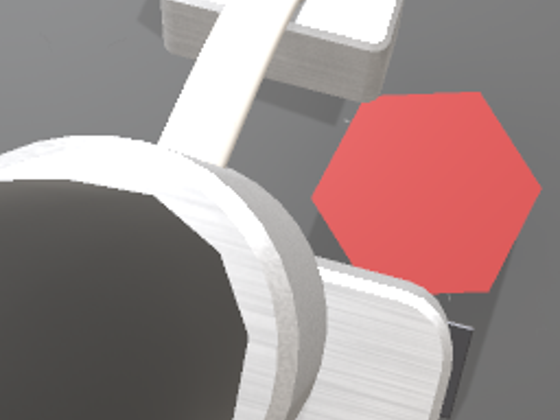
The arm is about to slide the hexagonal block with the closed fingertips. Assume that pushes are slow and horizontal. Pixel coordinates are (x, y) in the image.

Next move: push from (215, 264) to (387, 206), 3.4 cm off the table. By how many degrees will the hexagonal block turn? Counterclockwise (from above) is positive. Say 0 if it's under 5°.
0

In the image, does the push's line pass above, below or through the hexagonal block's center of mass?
Through it

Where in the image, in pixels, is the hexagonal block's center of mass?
(426, 194)
